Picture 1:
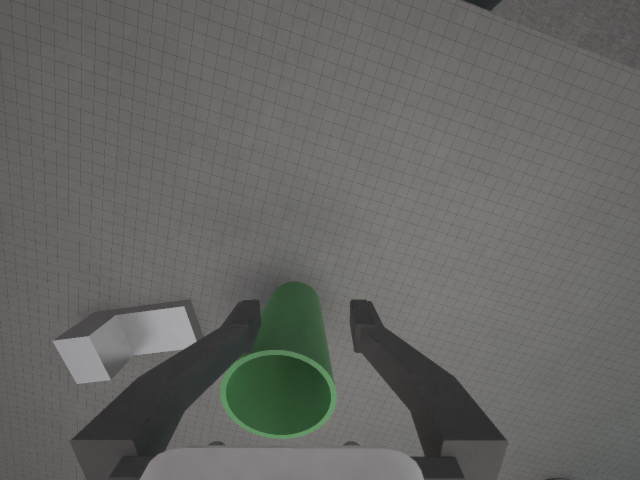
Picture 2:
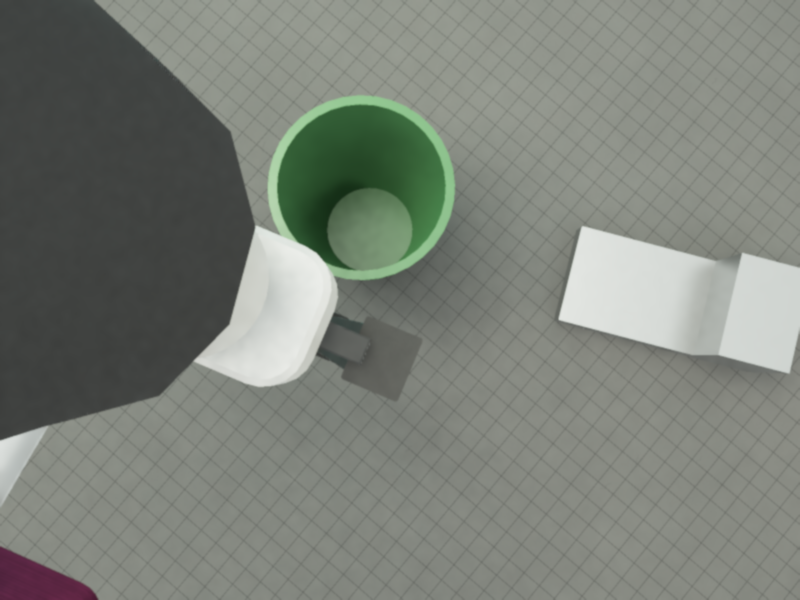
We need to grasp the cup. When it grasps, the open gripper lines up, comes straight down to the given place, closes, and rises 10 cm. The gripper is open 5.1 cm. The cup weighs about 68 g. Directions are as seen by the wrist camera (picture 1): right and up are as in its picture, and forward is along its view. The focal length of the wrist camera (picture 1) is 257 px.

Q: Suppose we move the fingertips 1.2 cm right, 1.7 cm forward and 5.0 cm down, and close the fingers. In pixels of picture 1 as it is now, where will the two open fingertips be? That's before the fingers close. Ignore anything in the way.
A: [285, 382] and [366, 382]

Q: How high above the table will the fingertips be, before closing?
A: 10.0 cm

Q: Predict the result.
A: It's held firmly, and lifts cleanly.

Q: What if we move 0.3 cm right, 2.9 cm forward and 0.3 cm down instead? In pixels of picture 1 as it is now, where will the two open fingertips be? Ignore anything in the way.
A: [275, 304] and [349, 304]

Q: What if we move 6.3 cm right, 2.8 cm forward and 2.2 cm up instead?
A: [362, 268] and [437, 268]

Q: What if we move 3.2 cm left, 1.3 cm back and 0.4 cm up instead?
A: [193, 312] and [291, 311]

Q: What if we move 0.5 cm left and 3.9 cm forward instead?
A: [265, 297] and [336, 296]
